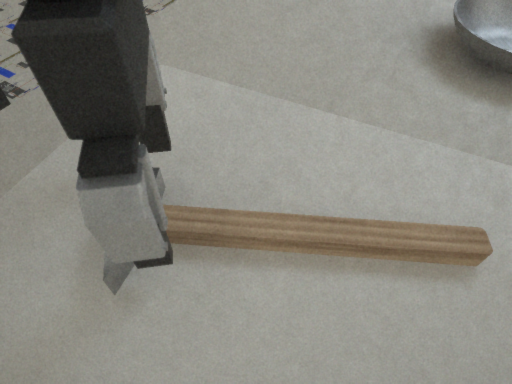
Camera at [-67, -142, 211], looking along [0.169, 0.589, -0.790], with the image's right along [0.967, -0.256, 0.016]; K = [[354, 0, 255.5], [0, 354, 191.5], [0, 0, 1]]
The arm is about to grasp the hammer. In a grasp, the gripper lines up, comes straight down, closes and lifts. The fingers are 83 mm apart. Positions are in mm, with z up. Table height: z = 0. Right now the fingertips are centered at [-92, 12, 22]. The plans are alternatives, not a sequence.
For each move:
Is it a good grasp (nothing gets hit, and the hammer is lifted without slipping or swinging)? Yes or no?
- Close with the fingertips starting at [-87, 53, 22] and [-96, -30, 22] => No
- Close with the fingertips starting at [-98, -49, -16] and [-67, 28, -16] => No
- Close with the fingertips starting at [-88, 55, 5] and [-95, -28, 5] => Yes
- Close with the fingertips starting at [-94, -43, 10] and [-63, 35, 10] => Yes
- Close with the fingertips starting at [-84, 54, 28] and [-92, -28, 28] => No
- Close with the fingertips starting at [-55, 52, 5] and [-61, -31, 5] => Yes
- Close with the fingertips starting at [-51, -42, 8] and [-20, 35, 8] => Yes
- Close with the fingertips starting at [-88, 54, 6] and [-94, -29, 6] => Yes
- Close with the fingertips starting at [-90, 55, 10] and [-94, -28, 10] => Yes
